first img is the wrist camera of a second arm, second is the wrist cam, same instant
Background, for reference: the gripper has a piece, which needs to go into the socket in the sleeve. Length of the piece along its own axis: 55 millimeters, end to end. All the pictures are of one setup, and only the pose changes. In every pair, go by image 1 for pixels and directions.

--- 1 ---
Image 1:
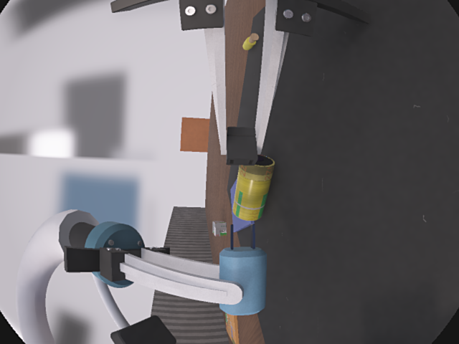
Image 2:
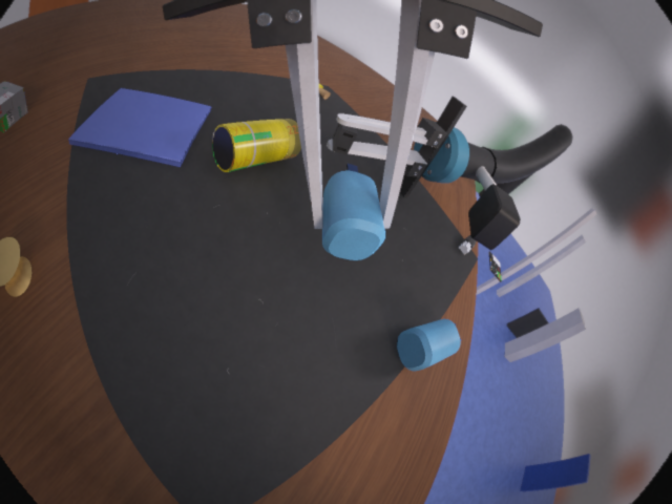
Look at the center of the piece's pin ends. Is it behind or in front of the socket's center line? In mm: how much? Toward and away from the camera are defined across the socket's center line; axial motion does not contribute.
behind, 0.1 mm
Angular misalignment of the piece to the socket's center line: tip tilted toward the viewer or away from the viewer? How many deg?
0°
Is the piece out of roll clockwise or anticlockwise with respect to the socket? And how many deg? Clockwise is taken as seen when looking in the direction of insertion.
0°
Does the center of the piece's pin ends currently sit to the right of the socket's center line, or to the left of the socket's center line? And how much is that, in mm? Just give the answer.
0.0 mm
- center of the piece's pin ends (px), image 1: (242, 224)
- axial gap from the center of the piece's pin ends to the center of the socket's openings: 40.5 mm

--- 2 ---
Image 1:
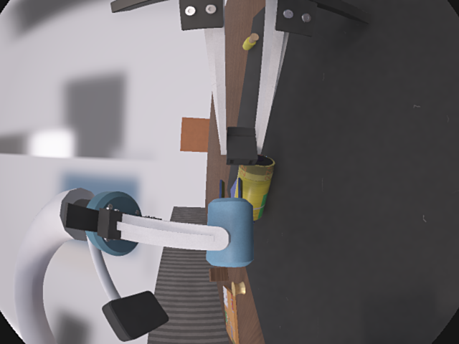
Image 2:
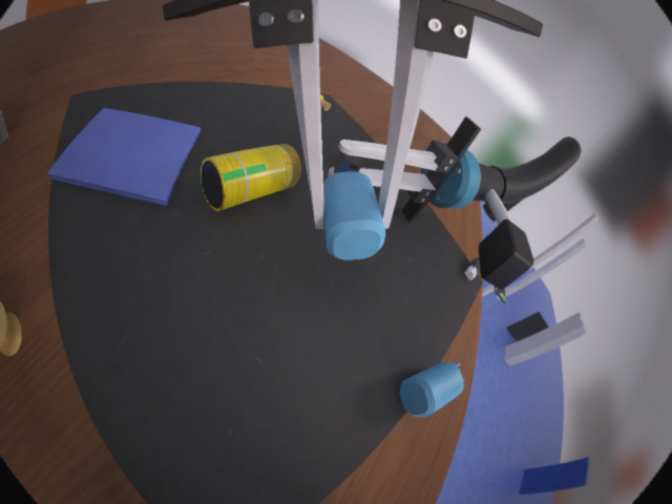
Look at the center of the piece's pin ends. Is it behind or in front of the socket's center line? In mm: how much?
behind, 5.7 mm
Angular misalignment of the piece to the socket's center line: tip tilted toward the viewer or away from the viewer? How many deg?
away, 4°
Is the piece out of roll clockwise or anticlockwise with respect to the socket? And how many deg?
anticlockwise, 21°
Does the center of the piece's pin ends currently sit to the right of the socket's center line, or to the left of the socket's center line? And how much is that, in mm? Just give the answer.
left, 7.0 mm
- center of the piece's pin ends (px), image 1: (231, 179)
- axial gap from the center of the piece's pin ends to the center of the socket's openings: 10.5 mm

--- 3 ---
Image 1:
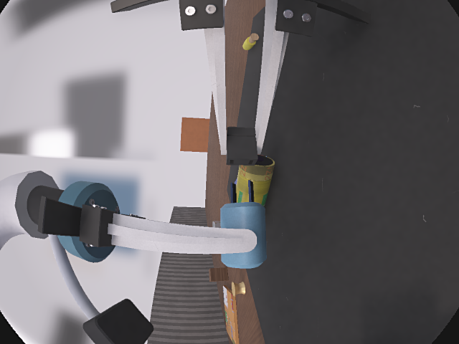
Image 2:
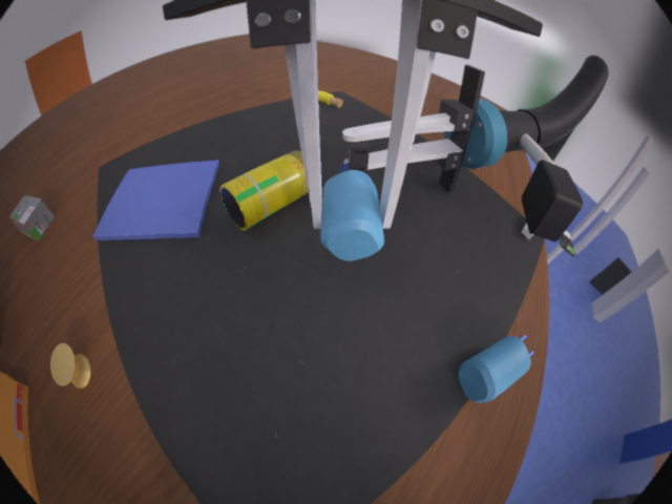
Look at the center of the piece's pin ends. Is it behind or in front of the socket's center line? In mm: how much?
behind, 6.9 mm
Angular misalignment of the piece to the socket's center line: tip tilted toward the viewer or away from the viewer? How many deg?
toward, 2°
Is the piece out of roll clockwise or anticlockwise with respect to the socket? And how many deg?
anticlockwise, 29°
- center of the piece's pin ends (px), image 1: (241, 182)
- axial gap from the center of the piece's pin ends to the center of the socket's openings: 11.8 mm

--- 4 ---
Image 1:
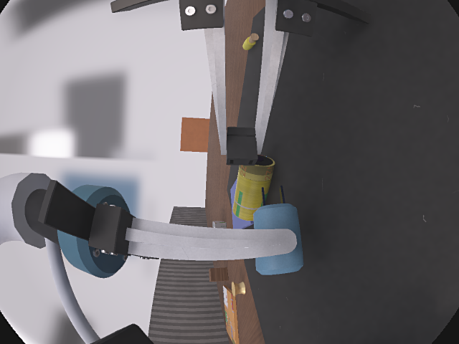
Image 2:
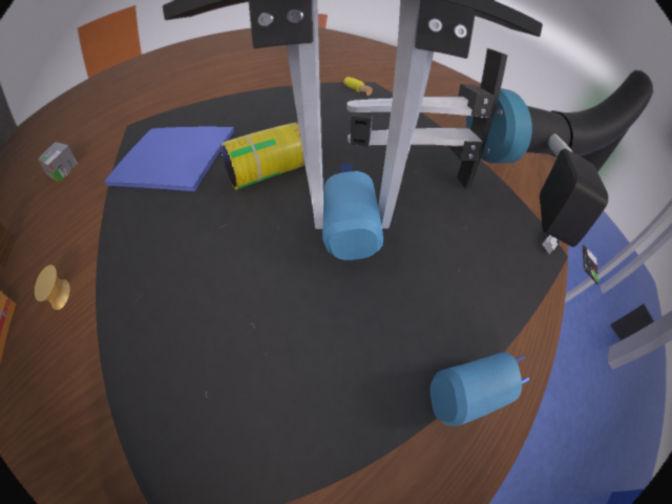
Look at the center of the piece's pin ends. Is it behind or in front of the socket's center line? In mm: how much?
behind, 9.0 mm
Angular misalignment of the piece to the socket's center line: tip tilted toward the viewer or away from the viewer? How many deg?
away, 11°
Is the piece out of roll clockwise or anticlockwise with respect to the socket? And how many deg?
anticlockwise, 11°
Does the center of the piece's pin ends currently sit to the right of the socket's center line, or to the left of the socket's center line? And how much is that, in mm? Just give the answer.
right, 19.4 mm
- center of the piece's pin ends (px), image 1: (271, 188)
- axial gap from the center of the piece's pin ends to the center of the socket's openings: 16.6 mm

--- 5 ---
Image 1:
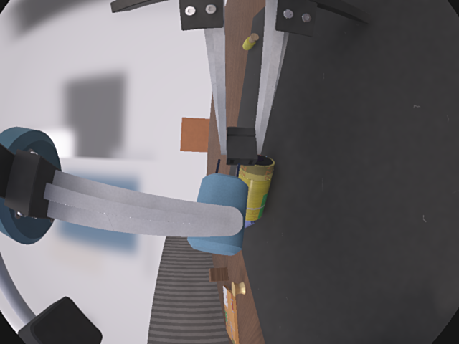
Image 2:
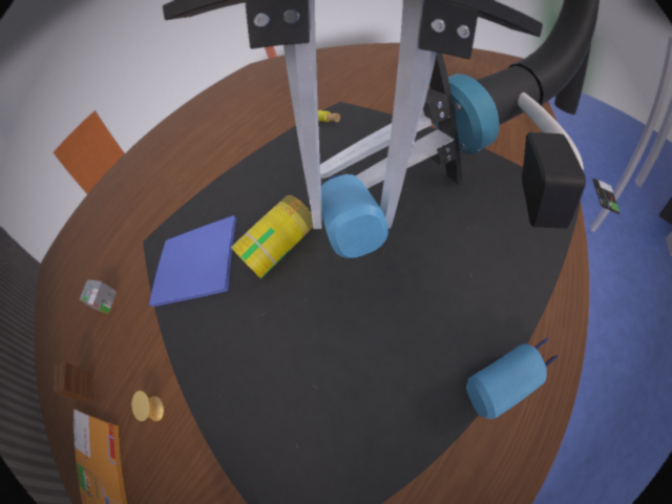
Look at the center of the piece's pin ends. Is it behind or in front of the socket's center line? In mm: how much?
in front, 2.5 mm
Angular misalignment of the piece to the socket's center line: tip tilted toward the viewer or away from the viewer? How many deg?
away, 15°
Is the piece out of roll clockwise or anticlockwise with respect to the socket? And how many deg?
clockwise, 4°
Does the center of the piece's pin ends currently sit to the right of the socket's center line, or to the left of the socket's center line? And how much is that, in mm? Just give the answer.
left, 8.3 mm
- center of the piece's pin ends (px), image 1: (228, 163)
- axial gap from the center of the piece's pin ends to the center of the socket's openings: 1.9 mm
